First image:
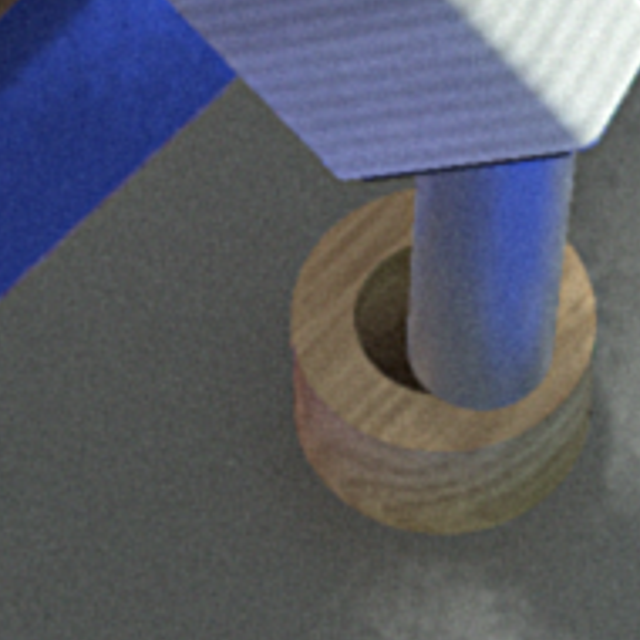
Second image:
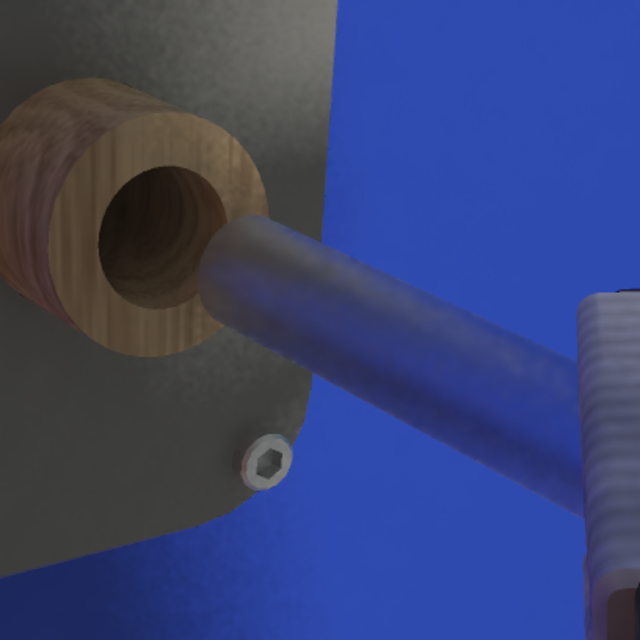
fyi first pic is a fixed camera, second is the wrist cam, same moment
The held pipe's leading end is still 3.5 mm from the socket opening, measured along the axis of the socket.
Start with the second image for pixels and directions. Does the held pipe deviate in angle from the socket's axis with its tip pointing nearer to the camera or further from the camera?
Nearer
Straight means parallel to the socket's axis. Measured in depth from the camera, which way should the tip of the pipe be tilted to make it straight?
Away from the camera
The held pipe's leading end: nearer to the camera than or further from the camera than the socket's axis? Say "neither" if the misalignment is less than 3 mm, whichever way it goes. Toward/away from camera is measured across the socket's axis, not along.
Further
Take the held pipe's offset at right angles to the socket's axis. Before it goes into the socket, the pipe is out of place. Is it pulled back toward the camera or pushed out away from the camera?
Pushed out
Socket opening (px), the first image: (443, 317)
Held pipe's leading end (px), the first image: (480, 344)
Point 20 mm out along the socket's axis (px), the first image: (445, 115)
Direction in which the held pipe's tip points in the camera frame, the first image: [-0.02, 0.42, 0.91]
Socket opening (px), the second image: (165, 239)
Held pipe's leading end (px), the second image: (246, 271)
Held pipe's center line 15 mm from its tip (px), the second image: (398, 348)
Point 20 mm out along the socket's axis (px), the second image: (357, 341)
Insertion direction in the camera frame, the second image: [-0.72, -0.42, 0.55]
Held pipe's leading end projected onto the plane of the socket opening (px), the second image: (215, 255)
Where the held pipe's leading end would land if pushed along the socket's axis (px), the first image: (479, 377)
